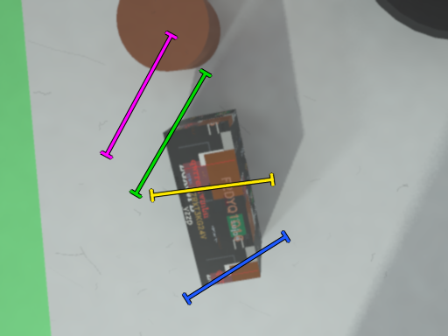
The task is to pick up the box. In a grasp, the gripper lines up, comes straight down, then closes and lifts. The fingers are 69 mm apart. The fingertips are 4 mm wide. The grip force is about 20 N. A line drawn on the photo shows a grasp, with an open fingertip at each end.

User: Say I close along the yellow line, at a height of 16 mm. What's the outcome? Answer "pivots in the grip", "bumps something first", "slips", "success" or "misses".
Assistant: success
